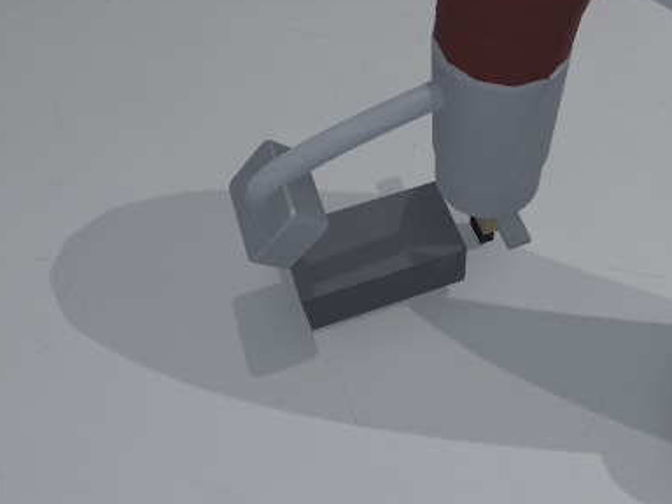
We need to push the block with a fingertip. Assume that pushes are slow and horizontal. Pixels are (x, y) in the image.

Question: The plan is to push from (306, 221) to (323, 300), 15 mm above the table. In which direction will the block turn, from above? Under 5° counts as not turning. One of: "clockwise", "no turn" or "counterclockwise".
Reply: counterclockwise
